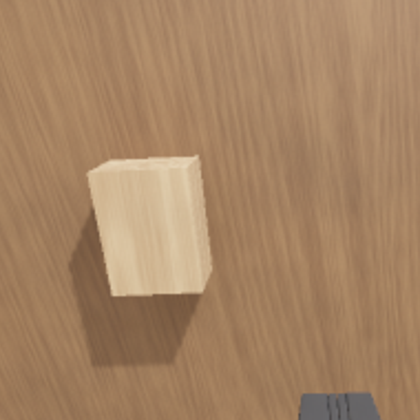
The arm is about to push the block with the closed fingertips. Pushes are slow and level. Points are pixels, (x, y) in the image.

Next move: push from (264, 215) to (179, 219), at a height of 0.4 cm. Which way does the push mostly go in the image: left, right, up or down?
left

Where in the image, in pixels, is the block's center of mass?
(155, 225)

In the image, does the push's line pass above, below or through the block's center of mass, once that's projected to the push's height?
Through it

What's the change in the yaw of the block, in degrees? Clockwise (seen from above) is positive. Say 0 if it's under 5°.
0
